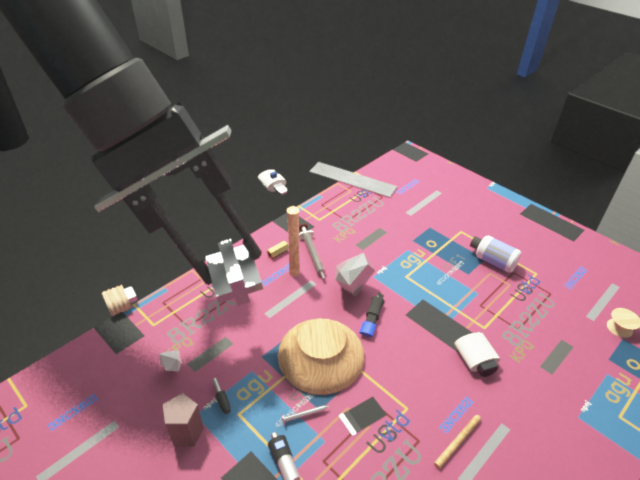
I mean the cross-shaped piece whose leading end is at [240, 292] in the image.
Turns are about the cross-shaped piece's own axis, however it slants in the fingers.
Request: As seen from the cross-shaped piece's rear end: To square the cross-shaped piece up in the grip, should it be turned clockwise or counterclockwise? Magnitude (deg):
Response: Clockwise, 19°
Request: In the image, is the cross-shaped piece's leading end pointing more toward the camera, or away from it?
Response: Toward
